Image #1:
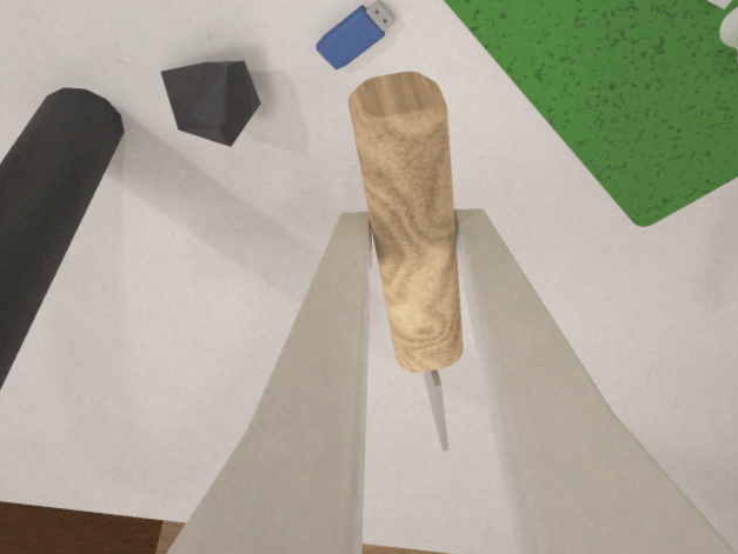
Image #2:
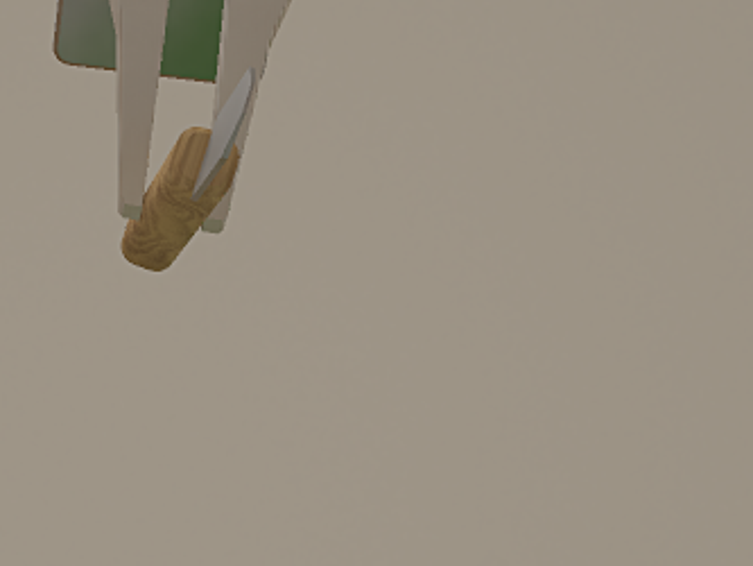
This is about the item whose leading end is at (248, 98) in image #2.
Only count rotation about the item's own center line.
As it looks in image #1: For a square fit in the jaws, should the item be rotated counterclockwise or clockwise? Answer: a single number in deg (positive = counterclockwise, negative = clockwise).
-9
